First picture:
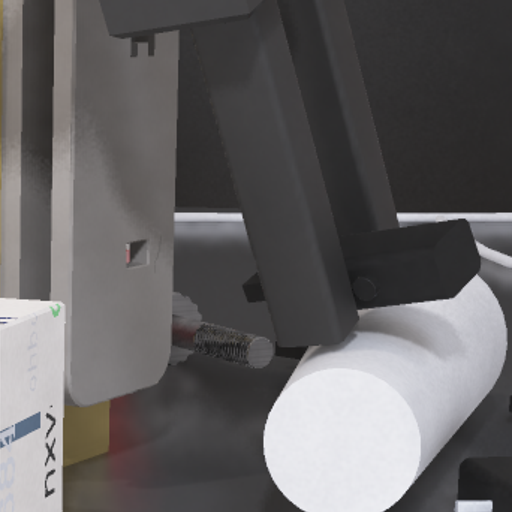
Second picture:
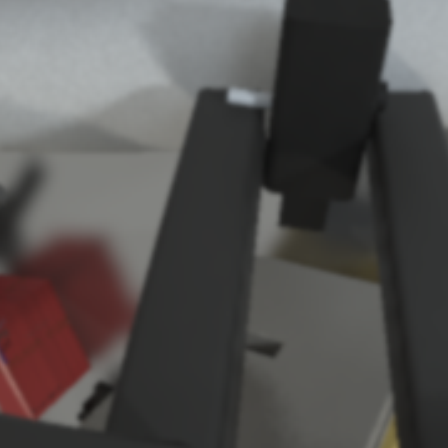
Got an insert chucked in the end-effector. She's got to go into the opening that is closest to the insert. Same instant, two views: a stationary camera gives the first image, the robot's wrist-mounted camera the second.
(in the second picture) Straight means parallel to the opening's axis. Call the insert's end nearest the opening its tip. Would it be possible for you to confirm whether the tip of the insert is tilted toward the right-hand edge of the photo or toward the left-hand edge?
It is tilted toward the left-hand edge.
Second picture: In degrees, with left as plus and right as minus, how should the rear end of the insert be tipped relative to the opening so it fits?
+3.1°
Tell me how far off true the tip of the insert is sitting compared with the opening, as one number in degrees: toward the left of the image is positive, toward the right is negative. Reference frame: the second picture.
3.1°
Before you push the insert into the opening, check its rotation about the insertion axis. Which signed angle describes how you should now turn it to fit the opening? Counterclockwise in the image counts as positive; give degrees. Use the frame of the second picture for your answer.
-19.2°
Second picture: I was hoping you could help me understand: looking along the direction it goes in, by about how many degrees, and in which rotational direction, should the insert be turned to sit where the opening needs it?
19.2° clockwise
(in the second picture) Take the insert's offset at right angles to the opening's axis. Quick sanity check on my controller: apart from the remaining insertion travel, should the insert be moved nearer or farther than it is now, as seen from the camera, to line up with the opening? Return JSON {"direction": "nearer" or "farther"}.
{"direction": "nearer"}
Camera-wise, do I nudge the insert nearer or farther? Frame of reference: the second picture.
nearer
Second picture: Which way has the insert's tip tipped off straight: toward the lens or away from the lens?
Away from the lens, by 13.8°.
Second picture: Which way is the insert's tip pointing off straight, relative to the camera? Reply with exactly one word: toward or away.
away
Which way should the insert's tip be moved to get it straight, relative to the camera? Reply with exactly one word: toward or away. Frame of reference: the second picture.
toward
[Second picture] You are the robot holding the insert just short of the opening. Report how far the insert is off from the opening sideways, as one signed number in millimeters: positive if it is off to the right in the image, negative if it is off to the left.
+4.7 mm
